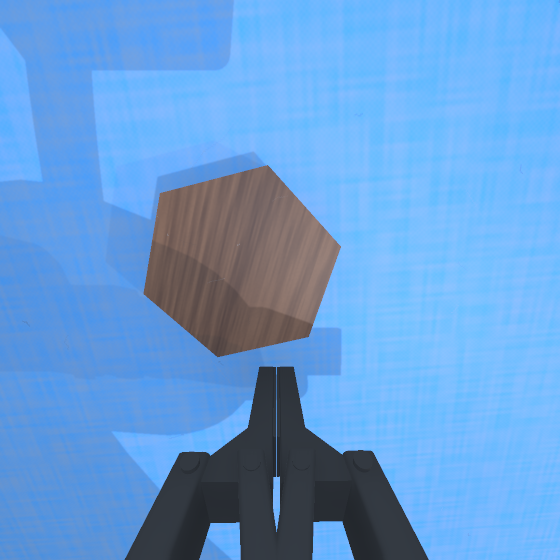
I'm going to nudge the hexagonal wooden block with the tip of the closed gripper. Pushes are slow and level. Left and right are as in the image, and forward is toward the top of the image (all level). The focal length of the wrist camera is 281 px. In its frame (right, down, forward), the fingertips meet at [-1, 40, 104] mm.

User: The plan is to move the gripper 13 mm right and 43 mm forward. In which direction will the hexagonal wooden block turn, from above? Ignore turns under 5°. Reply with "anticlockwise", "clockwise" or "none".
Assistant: anticlockwise

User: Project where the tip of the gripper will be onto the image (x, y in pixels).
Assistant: [314, 274]

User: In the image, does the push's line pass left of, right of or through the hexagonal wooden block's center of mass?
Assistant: Right of it
